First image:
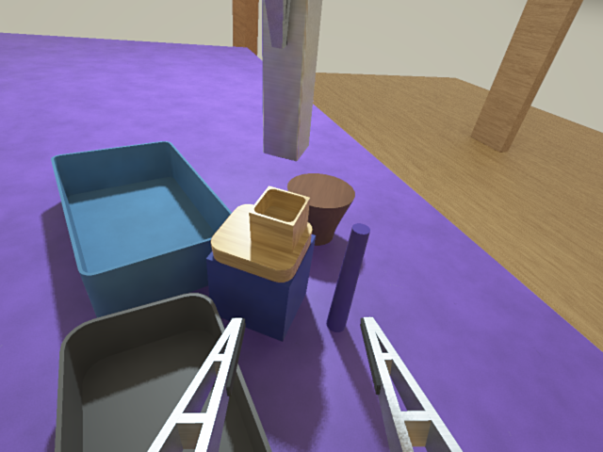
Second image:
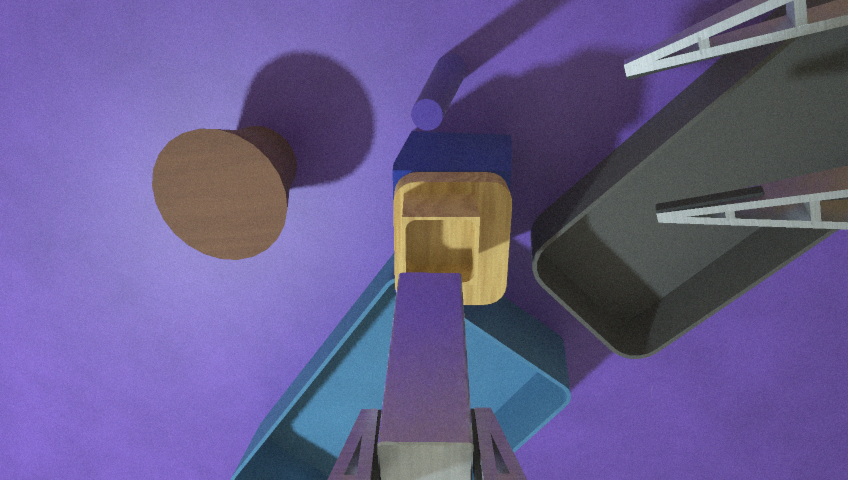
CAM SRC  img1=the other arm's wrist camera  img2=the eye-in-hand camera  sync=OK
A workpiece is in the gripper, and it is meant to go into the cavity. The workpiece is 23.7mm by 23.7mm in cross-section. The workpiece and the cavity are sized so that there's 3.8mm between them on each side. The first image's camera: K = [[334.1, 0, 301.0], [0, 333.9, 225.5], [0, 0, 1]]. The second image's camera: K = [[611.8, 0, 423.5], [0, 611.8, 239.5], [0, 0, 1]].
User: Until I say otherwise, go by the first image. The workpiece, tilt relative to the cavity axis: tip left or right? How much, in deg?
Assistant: left, 1°

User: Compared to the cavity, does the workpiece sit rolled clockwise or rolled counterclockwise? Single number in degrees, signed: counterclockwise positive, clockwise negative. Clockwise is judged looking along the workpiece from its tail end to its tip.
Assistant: 1

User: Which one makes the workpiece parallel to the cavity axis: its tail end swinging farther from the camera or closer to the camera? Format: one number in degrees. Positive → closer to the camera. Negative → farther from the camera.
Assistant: 1

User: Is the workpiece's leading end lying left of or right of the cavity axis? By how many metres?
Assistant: right, 0.0031 m

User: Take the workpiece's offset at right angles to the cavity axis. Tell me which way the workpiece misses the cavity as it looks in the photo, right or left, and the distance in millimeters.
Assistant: Right, 3.1 millimeters

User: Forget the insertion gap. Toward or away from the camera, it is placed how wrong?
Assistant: Too far away from the camera

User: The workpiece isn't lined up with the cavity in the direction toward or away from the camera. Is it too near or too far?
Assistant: Too far
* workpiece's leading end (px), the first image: [286, 149]
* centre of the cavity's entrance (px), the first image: [280, 204]
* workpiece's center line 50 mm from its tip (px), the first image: [290, 68]
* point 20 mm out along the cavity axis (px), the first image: [280, 182]
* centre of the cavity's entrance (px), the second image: [440, 251]
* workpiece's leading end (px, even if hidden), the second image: [430, 299]
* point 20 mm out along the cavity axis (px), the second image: [441, 273]
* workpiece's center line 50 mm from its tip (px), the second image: [428, 382]
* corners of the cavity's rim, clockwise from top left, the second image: [405, 219], [476, 219], [474, 282], [405, 282]
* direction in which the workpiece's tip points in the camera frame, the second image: [0.02, -0.43, 0.90]
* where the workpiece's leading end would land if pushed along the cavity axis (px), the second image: [428, 249]
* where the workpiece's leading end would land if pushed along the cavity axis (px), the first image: [284, 201]
